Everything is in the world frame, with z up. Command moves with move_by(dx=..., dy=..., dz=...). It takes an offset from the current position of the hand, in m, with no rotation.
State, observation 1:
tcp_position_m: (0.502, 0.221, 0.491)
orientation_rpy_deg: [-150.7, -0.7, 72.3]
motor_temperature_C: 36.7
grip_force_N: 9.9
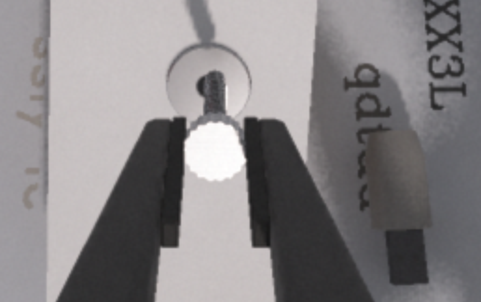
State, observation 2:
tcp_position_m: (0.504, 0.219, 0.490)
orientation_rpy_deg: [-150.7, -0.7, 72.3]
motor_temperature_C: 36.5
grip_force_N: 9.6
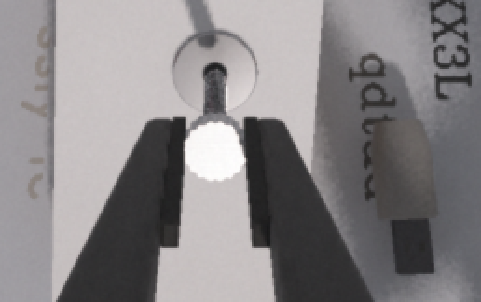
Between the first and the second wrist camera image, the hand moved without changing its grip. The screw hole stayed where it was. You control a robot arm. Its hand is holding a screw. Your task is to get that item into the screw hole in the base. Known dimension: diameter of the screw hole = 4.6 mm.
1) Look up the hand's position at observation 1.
(0.502, 0.221, 0.491)
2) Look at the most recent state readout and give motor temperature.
36.5 C
